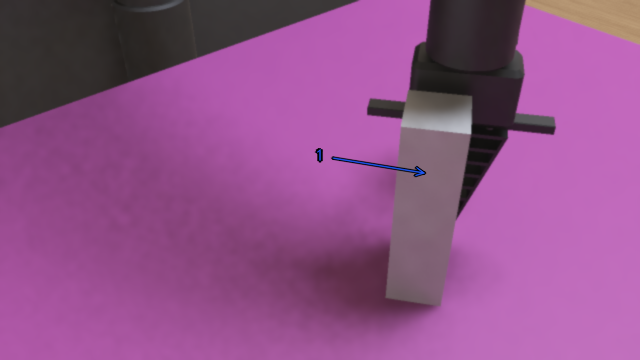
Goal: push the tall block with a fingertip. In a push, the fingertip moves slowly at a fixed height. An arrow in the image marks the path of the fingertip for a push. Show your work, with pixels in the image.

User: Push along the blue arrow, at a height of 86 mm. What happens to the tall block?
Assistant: Center of mass: [425, 205]
Path: [333, 158] to [423, 172]
The push is 86 mm up, and the edge of the base is 17 mm past the center of mass.
Tipping takes table friction over about 0.2, and most tables have more.
Answer: It starts to tip over.
